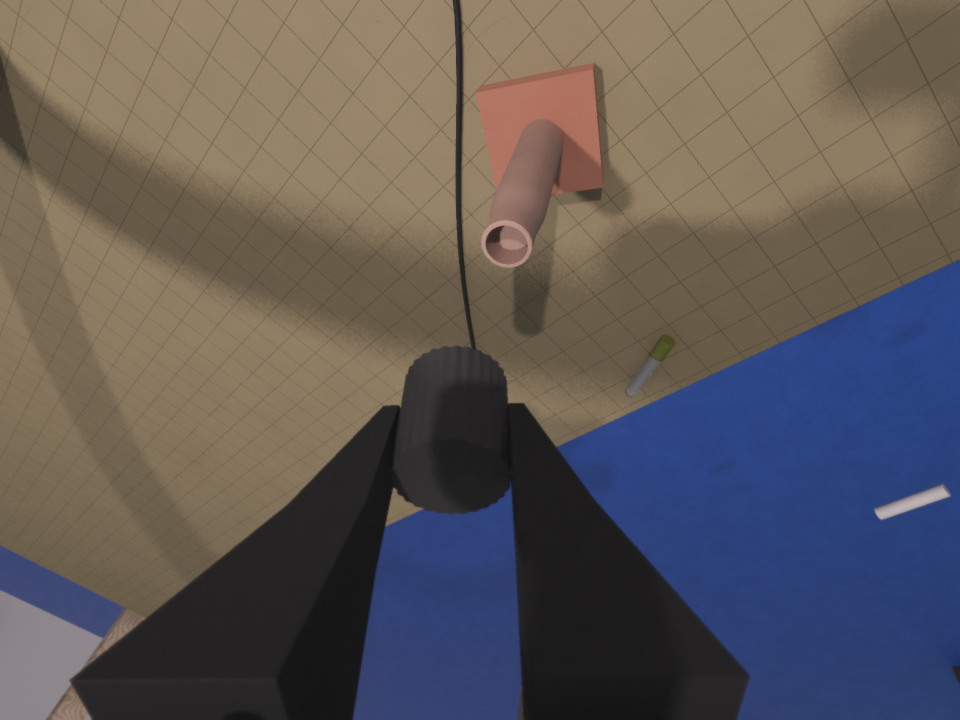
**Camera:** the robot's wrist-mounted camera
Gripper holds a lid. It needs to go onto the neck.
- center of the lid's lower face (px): (456, 385)
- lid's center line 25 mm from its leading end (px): (451, 468)
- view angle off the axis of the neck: 29°
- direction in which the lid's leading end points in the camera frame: [0.00, -0.65, 0.76]
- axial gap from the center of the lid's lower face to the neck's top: 73 mm
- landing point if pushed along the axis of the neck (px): (505, 241)

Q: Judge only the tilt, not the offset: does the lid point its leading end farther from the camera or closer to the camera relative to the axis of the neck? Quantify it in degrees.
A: farther, 3°

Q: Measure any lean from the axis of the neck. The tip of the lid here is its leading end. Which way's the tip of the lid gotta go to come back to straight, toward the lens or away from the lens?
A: Toward

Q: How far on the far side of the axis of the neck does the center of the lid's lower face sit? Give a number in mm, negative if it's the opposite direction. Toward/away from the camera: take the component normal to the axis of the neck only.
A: -1
